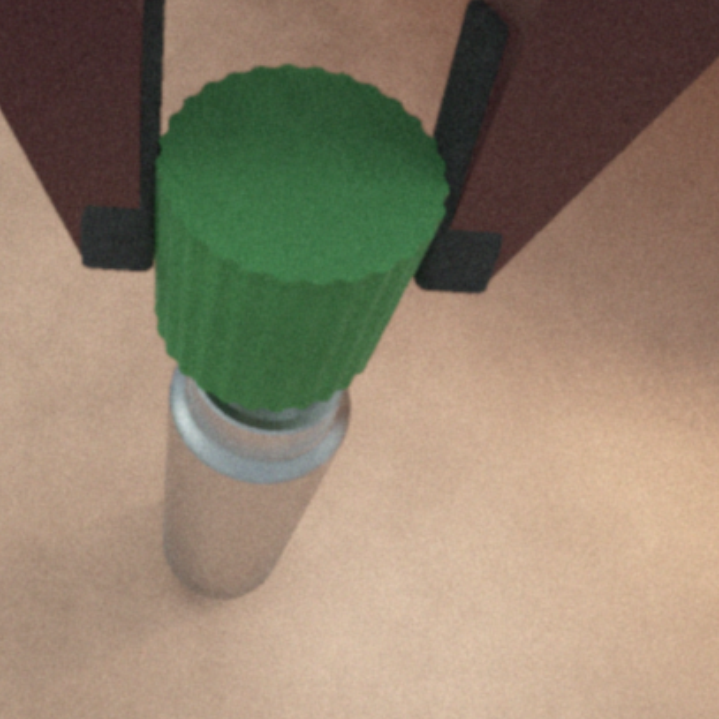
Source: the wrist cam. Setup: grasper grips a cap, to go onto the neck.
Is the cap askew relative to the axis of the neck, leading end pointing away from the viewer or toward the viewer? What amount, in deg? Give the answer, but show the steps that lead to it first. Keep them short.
If it were straight, the cap would be seen about 33° from end-on
It's seen about 34° from end-on
Its rear end leans 34 - 33 = 1° away from the viewer, so its leading end points toward the viewer
So: Toward, 1°
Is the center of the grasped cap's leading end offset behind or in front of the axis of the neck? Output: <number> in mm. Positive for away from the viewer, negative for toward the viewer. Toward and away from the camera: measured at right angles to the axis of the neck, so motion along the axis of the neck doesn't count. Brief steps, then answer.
Leading end at [266, 310], neck at [270, 360]
Gap along the axis ≈ 15.4 mm
Pushed straight on, it lands at [253, 364]
Its miss has a component of 7.8 px toward the viewer
Scale that way ≈ 5.65 px/mm
Offset = 7.8 / 5.65 = 1.4 mm
So: -1.4
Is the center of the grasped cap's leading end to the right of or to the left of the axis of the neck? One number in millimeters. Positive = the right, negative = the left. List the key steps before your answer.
Leading end at [266, 310], neck at [270, 360]
Gap along the axis ≈ 15.4 mm
Pushed straight on, it lands at [253, 364]
Its miss has a component of 15.2 px to the left
Scale that way ≈ 6.53 px/mm
Offset = 15.2 / 6.53 = 2.3 mm
So: -2.3
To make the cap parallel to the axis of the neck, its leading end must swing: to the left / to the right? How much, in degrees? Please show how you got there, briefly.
Leading end at [266, 310]
20 mm back along its center line: [290, 215]
If it were straight, that would be at [289, 215]
The difference has a component of 0.6 px to the right
At about 8.81 px/mm, that's 0.6 / 8.81 = 0.1 mm
Its rear end leans asin(0.1 / 20) = 0° that way
So: 0°
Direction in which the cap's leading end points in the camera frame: [-0.05, 0.50, 0.86]
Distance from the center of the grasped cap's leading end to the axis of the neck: 2.7 mm
